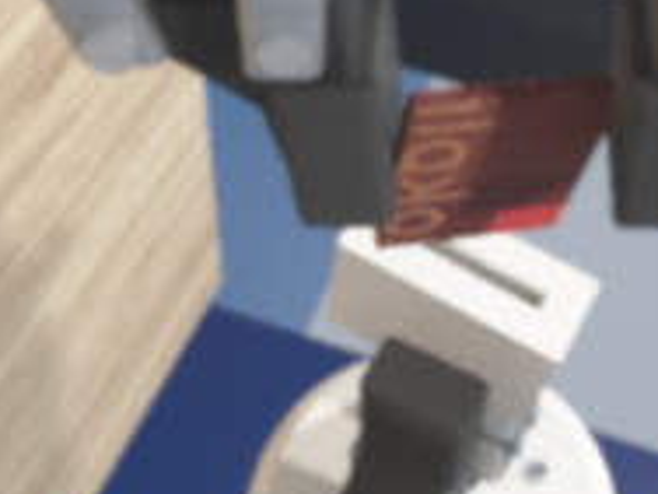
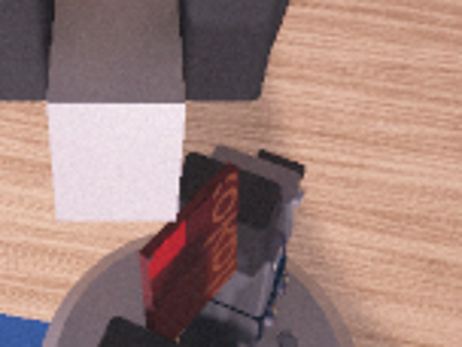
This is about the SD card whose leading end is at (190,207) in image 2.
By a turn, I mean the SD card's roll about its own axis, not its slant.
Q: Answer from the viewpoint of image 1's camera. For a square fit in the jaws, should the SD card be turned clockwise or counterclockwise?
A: Clockwise
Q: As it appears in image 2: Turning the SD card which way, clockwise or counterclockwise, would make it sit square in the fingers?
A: Counterclockwise
